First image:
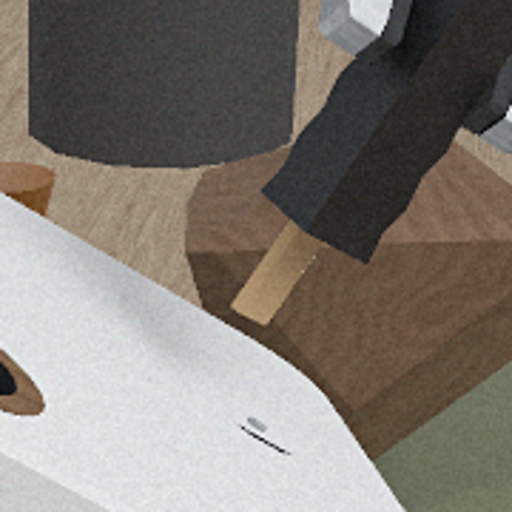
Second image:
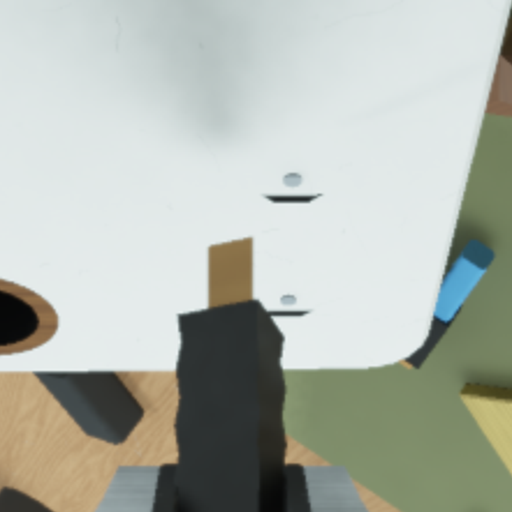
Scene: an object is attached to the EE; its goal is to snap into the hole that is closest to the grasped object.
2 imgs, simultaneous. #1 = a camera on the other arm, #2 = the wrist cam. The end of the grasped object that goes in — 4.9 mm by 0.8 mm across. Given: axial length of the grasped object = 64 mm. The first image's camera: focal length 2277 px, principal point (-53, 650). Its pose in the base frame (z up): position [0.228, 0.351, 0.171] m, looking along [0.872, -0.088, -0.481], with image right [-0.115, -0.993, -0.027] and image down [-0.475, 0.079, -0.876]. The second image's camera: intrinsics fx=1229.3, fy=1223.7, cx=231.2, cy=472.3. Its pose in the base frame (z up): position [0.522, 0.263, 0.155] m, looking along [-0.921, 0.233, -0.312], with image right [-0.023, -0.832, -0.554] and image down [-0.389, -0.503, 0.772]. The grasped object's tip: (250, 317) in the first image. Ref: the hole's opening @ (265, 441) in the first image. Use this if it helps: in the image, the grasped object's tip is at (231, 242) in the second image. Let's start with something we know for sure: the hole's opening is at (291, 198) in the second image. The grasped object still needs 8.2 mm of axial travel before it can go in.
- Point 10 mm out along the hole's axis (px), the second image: (293, 279)
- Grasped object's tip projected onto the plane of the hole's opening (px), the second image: (231, 175)
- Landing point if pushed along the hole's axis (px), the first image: (199, 392)

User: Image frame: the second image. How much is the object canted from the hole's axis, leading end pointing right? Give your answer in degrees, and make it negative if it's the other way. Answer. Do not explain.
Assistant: 0

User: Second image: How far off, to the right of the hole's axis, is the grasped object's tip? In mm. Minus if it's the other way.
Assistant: -6.3

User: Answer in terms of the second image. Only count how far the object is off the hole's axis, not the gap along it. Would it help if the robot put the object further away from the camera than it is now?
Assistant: Yes

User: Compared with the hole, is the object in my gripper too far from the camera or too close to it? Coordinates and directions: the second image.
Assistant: It's too close to the camera.

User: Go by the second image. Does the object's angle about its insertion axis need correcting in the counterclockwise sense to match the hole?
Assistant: No.

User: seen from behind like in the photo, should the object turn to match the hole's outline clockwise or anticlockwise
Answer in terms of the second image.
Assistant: clockwise
